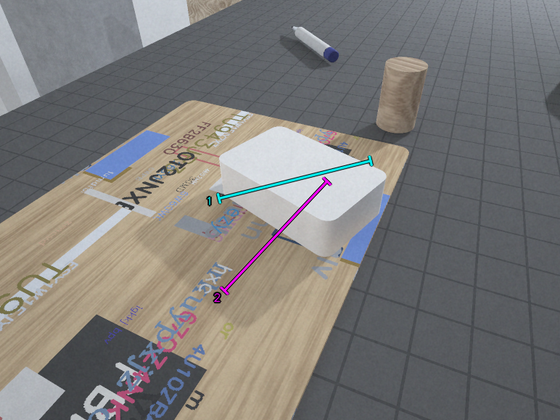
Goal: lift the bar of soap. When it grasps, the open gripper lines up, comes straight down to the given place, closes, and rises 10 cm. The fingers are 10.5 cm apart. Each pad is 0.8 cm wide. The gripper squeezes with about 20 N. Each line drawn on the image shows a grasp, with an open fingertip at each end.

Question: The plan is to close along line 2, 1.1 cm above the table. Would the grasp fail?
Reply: Yes
